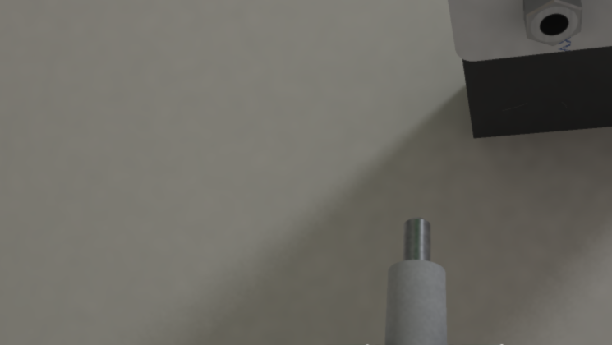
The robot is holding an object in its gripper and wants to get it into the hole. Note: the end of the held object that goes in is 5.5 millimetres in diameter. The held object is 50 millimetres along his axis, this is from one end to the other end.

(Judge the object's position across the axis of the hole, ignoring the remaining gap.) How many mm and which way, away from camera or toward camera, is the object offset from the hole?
16.8 mm away from the camera.
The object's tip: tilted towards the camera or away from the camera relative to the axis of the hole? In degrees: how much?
1 degree towards
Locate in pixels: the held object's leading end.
x=417, y=221
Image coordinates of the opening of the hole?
x=554, y=24
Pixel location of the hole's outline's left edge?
x=539, y=26
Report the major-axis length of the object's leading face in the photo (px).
19
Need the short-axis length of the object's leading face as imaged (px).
9
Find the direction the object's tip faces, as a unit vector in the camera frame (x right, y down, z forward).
[0.05, -0.79, 0.61]
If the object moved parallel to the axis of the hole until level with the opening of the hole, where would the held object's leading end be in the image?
x=420, y=91
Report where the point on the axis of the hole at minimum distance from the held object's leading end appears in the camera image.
x=581, y=163
